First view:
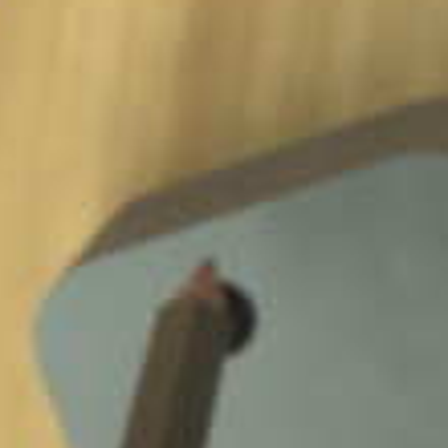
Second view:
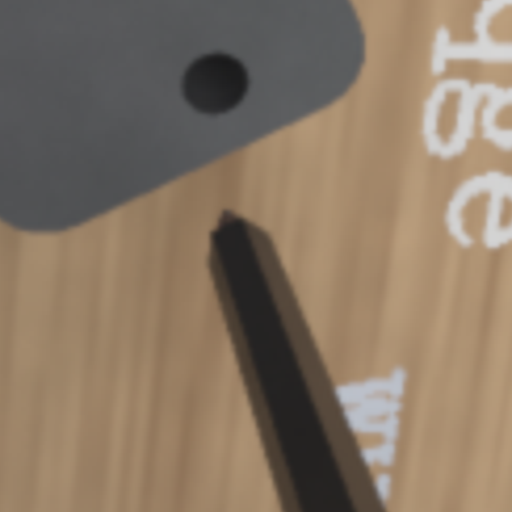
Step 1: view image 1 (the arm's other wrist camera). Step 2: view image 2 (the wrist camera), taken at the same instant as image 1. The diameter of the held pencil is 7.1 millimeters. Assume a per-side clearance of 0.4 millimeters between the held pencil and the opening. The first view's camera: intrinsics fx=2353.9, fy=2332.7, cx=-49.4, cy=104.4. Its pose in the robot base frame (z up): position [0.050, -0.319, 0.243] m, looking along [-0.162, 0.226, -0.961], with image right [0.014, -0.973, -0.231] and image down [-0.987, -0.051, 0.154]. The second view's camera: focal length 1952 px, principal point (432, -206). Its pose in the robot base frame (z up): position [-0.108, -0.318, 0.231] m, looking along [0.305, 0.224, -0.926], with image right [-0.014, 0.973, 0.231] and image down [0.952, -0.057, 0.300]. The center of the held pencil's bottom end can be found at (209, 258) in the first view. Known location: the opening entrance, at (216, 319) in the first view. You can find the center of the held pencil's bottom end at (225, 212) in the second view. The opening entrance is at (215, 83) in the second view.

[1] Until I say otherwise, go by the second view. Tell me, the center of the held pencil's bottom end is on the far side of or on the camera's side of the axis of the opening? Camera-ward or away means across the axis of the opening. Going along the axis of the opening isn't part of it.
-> far side
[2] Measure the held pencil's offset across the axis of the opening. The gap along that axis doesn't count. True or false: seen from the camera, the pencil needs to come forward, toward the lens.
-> True
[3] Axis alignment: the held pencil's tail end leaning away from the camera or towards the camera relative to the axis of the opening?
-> towards
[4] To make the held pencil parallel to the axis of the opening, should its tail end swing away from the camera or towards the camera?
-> away
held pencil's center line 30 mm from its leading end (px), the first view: (169, 426)
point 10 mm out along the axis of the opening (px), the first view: (202, 345)
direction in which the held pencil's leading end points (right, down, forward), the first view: [0.20, -0.38, 0.90]
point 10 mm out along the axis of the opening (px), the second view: (226, 122)
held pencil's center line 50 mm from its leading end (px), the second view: (283, 373)
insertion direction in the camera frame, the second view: [-0.23, -0.30, 0.93]
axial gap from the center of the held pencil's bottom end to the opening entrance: 0.0137 m
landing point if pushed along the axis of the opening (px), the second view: (209, 154)
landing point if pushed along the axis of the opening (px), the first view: (228, 227)
